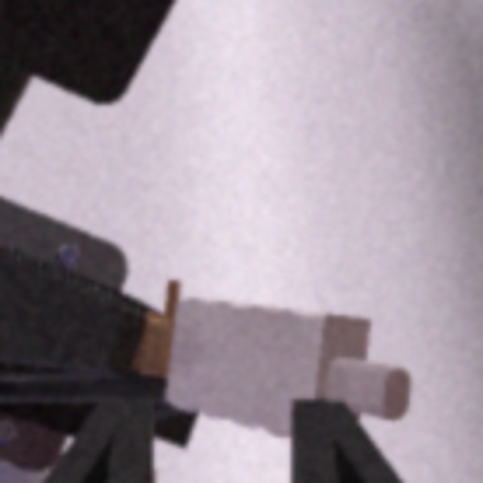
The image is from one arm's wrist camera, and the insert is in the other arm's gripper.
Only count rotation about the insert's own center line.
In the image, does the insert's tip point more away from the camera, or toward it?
Toward

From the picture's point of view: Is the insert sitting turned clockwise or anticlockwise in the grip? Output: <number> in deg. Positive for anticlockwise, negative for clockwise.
14

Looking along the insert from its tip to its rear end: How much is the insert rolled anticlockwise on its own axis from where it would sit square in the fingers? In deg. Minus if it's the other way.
14

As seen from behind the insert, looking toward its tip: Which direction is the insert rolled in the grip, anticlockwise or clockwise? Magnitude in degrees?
14° clockwise
